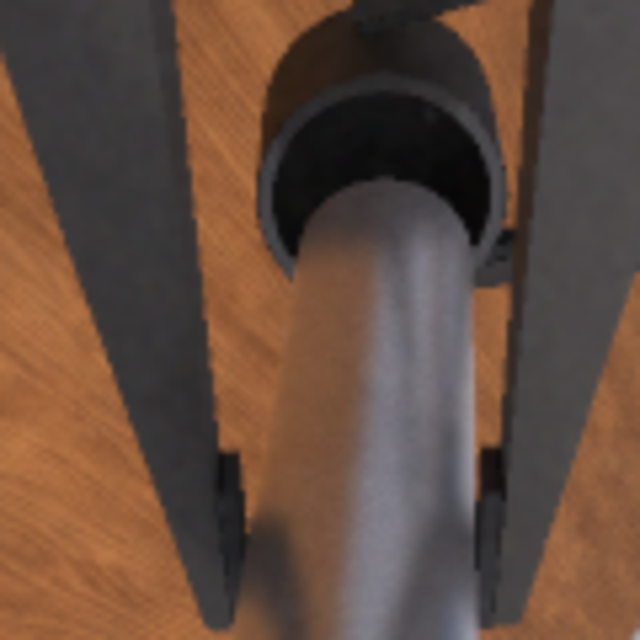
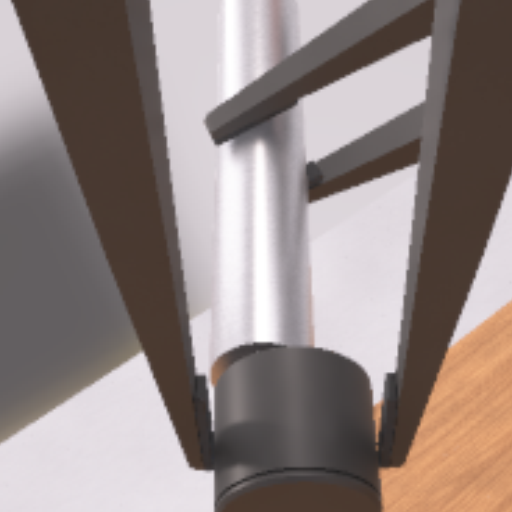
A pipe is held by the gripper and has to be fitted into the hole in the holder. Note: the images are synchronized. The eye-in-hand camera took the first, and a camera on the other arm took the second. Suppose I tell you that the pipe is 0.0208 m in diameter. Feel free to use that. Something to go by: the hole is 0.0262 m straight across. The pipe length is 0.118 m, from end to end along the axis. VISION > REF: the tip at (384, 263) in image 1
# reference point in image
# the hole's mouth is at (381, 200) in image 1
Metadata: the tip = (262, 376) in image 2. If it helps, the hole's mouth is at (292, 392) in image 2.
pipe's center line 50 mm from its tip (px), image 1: (367, 478)
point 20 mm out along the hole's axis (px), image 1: (384, 271)
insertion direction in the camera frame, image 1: [0.02, -0.61, 0.79]
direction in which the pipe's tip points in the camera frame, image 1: [0.08, -0.61, 0.79]
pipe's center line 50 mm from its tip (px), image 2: (261, 198)
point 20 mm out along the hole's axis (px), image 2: (289, 309)
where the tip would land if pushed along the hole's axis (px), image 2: (263, 397)
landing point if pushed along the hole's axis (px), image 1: (383, 247)
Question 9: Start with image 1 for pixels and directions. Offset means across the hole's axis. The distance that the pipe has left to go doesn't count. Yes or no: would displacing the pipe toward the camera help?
Yes
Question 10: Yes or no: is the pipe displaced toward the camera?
No
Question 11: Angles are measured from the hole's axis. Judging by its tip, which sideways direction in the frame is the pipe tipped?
Right
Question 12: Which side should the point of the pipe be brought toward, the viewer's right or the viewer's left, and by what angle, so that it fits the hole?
The viewer's left, 3°
